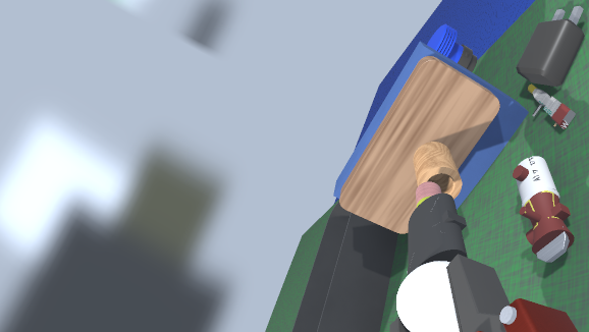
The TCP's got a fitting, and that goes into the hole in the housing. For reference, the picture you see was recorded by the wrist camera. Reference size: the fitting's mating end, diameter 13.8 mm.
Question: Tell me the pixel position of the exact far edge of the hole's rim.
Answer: (442, 197)
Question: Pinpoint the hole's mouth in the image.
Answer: (440, 186)
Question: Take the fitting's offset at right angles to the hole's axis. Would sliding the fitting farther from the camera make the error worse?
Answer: No
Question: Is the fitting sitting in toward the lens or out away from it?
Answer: in
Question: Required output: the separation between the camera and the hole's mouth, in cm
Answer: 20.9 cm
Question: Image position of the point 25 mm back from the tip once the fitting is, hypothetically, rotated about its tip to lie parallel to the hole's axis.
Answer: (434, 219)
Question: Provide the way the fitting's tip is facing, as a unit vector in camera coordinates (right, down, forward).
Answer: [0.05, -0.45, 0.89]
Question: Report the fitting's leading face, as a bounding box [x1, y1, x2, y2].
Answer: [416, 181, 440, 201]
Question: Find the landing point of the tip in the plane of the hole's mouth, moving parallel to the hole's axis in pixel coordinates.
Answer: (425, 180)
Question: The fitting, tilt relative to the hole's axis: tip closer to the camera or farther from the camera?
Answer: Closer
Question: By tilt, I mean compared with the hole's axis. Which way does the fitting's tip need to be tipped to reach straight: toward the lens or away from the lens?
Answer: Away from the lens, by 3°.
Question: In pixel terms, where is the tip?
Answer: (428, 191)
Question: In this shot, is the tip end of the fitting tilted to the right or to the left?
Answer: It's tilted to the right.
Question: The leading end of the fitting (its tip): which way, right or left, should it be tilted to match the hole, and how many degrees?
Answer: Left, 4°
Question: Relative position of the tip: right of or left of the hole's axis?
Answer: Left
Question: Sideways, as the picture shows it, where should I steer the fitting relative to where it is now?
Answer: Further right
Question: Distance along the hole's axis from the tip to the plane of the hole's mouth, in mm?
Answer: 12 mm
